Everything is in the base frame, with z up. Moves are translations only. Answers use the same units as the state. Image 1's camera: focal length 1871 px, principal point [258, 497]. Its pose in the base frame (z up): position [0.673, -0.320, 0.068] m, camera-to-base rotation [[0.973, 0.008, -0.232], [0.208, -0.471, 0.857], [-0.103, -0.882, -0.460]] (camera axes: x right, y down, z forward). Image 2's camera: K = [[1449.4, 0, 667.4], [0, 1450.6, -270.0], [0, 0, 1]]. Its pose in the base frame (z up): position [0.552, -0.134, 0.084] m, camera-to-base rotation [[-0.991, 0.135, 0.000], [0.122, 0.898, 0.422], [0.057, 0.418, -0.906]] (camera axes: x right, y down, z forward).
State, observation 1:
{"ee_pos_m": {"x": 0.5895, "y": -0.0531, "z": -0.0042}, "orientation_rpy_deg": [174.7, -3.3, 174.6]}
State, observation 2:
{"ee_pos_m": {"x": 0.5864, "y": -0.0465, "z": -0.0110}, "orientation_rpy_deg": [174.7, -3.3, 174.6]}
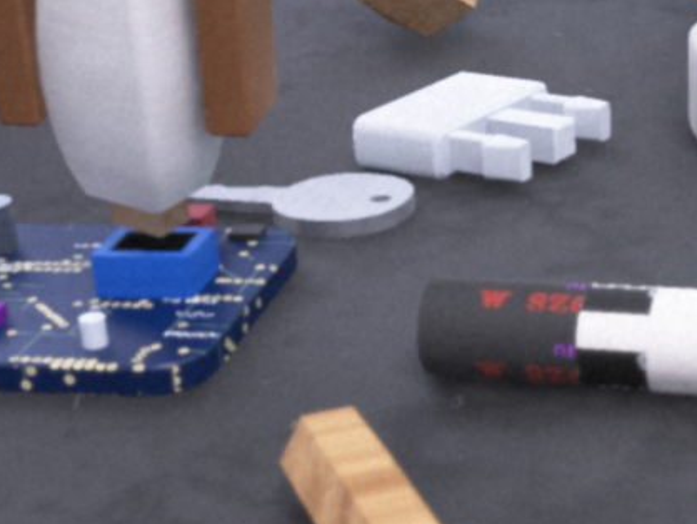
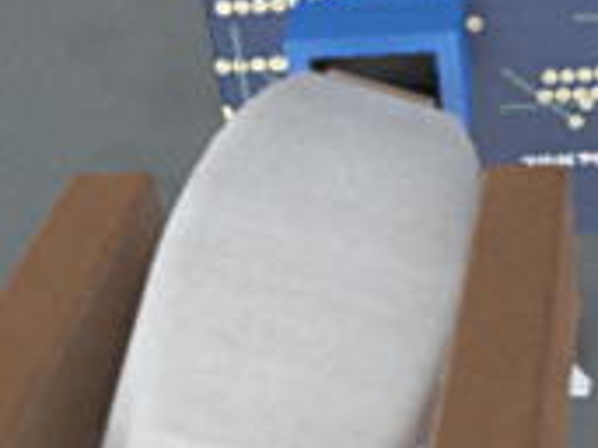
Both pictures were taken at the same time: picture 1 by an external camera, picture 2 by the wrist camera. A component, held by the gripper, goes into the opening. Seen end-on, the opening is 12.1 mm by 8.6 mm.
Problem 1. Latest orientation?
[174.7, -3.3, 174.6]
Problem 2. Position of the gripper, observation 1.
{"x": 0.5895, "y": -0.0531, "z": -0.0042}
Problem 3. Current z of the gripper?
-0.0110
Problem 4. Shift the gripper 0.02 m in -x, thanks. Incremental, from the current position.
{"x": -0.0200, "y": 0.0000, "z": 0.0000}
